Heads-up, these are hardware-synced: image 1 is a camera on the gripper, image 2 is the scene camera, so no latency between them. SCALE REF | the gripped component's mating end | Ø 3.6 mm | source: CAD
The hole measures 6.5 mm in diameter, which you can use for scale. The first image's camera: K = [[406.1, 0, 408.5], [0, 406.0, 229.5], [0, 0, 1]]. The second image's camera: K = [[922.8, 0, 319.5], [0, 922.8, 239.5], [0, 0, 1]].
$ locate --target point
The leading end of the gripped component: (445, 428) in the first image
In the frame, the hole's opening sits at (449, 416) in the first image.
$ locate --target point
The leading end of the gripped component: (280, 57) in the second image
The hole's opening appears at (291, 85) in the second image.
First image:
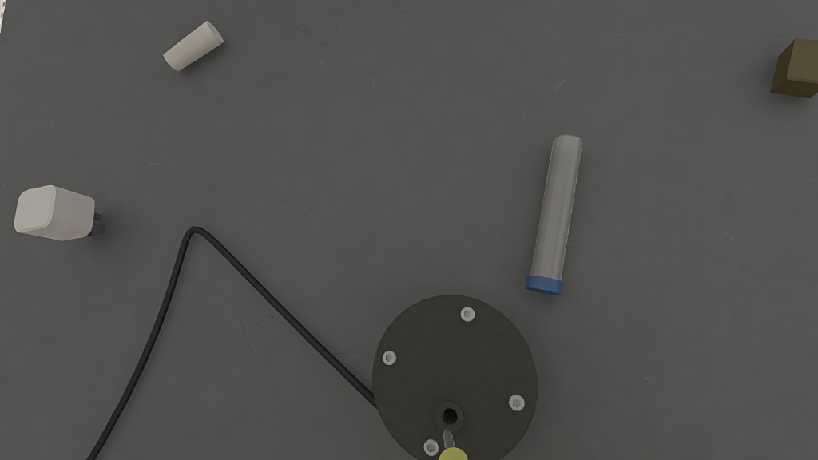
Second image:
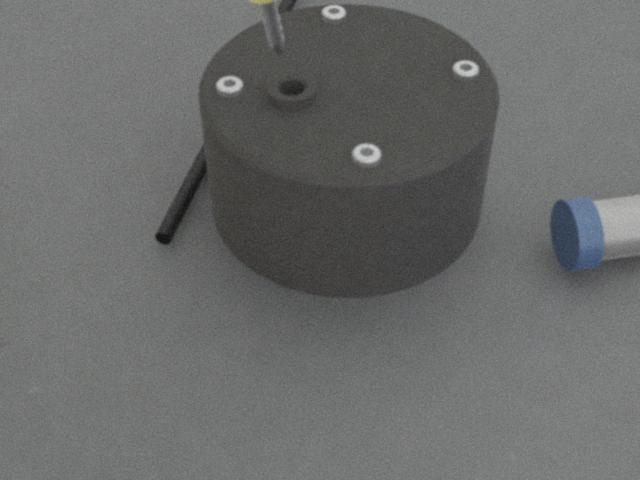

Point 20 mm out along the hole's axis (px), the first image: (440, 427)
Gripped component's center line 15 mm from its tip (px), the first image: (450, 447)
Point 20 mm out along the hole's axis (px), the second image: (289, 11)
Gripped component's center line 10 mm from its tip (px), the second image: (273, 29)
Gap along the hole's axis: 8.7 mm
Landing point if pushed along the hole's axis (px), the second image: (281, 88)
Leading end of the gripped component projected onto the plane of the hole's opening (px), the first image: (449, 423)

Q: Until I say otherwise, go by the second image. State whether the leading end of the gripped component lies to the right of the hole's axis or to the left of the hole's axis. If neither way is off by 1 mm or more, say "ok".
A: Left

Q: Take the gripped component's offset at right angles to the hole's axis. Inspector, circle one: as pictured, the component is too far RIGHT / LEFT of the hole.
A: Left

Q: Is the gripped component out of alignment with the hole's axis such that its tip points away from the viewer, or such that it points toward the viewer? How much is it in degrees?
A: 19° away

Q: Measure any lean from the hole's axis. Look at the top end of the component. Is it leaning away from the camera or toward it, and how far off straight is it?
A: Toward the camera, 19 degrees

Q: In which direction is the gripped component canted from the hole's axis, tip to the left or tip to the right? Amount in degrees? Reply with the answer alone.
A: 7° right

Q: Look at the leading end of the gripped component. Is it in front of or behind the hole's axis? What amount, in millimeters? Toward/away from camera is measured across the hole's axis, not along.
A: 0.9 mm in front
